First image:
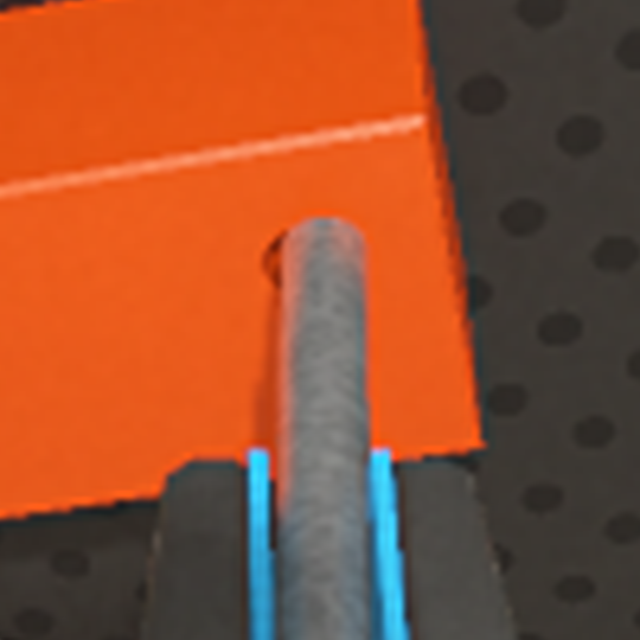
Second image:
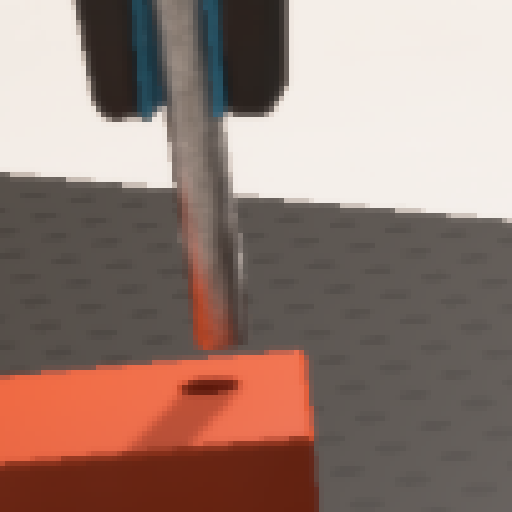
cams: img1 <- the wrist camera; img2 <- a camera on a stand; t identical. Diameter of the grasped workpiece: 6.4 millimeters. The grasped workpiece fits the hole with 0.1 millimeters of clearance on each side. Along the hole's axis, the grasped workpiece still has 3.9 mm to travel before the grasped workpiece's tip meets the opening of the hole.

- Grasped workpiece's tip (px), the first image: (324, 251)
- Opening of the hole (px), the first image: (305, 264)
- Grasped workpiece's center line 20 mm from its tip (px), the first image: (323, 438)
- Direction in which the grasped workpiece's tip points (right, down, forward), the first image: [0.04, -0.74, 0.68]
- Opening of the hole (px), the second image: (208, 386)
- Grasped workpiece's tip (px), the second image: (223, 339)
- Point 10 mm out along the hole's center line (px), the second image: (200, 298)
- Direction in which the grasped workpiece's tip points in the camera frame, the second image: [0.13, 0.92, 0.37]
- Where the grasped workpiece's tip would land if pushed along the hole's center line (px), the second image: (226, 374)
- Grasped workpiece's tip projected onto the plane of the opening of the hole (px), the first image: (323, 218)

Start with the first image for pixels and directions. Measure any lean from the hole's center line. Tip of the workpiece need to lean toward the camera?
No

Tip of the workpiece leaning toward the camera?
Yes

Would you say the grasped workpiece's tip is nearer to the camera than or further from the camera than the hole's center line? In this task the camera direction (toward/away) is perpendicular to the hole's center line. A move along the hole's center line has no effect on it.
Nearer

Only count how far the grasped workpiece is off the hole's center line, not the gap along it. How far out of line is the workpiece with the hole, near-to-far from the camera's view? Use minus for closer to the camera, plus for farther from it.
-4 mm

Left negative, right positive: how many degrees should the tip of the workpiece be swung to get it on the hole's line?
-1.7°

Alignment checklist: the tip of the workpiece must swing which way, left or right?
left
